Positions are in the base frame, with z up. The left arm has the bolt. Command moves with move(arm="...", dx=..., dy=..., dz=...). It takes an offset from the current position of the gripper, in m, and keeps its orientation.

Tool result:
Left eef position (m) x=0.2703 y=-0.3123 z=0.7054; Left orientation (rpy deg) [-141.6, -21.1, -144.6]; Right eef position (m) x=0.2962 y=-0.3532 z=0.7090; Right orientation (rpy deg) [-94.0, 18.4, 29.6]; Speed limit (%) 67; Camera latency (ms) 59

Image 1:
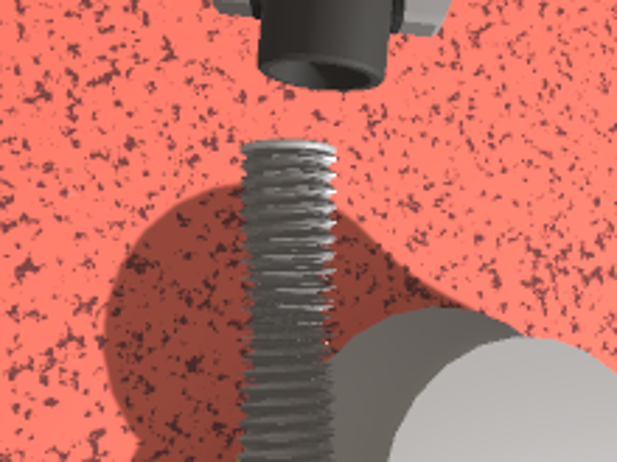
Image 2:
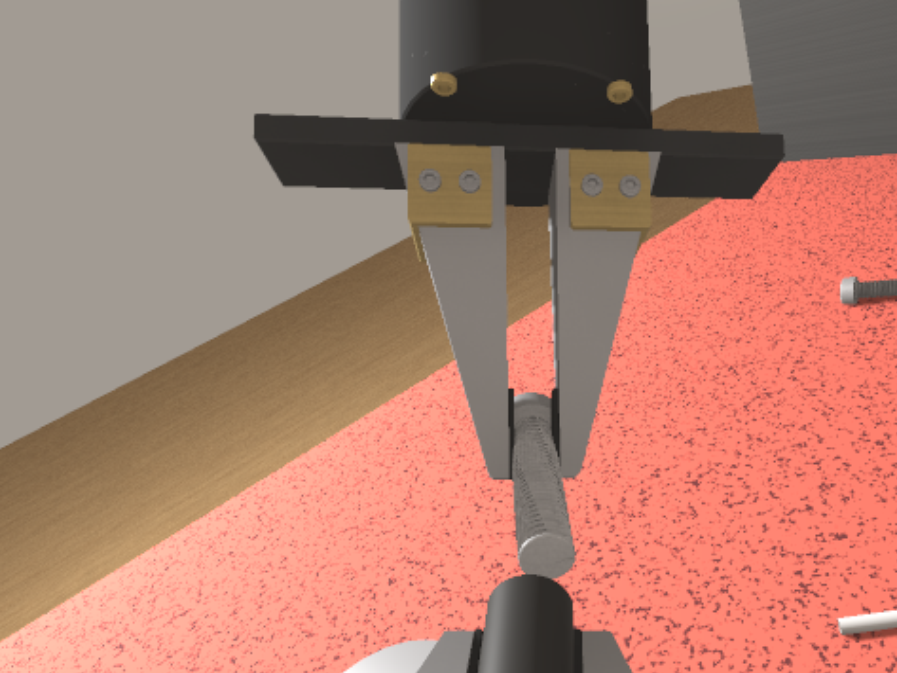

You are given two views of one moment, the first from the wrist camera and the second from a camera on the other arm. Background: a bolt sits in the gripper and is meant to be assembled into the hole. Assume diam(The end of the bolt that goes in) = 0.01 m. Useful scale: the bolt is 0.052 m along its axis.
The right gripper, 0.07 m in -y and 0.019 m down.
move(arm="right", dx=0.0000, dy=-0.0700, dz=-0.0190)

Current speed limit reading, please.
67%
